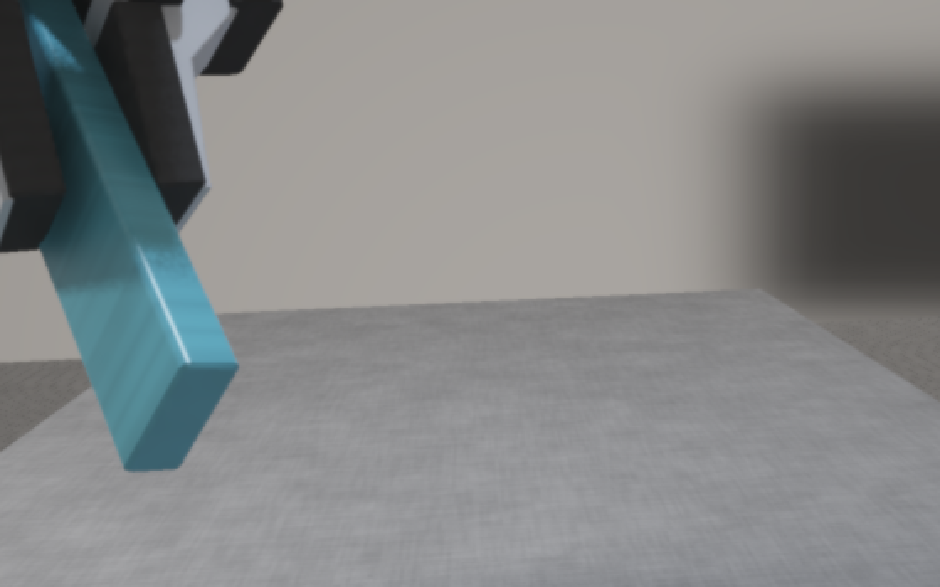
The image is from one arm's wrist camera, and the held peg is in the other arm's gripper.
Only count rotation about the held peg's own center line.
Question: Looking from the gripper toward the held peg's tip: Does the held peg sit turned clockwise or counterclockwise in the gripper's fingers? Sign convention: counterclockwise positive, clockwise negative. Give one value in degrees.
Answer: +15

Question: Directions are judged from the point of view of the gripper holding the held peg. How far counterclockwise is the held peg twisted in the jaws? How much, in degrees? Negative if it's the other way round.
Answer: +15

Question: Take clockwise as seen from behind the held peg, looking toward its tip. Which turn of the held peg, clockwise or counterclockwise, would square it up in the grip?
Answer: Clockwise
